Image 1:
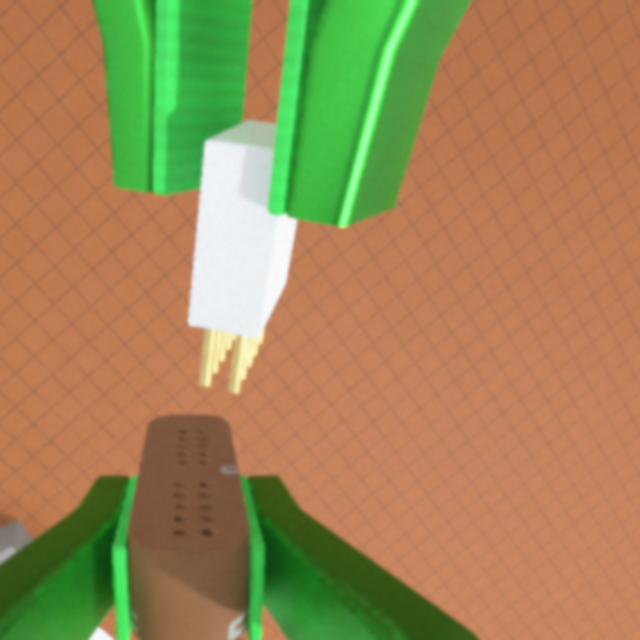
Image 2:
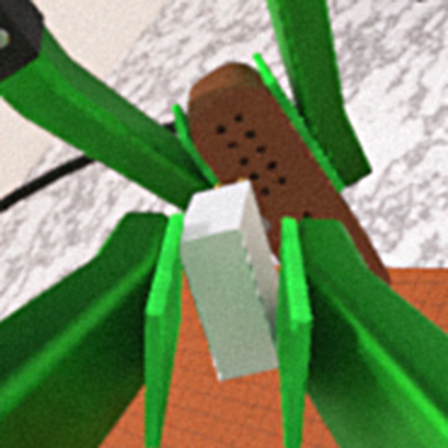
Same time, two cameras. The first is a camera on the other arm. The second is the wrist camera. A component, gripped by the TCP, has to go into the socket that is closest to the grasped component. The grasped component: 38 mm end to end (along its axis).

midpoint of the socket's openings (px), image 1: (193,505)
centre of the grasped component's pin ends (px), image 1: (232,361)
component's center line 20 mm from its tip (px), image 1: (248,253)
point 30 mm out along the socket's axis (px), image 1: (194,358)
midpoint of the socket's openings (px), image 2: (252,156)
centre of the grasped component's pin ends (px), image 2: (244,229)
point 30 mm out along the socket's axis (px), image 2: (273,213)
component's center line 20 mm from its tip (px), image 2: (237,265)
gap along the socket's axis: 29.4 mm
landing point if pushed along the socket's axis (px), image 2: (228,172)
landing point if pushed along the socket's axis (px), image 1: (229,505)
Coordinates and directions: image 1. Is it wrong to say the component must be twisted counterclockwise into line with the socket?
No
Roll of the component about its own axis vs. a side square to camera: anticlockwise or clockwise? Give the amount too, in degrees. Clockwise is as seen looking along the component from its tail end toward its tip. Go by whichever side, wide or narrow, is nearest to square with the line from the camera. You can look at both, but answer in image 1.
9 degrees clockwise
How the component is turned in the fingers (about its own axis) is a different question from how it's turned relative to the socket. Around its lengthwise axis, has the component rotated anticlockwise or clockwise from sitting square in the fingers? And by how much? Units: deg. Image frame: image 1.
19 degrees anticlockwise
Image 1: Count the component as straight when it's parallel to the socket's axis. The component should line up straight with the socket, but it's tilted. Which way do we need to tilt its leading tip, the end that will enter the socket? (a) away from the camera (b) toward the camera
b
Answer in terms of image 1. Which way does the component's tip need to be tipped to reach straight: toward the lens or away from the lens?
Toward the lens, by 14°.
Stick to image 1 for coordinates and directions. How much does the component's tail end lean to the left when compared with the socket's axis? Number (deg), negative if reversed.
-6
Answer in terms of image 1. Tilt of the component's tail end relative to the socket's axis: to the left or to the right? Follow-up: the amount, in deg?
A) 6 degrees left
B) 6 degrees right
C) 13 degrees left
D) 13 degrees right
B
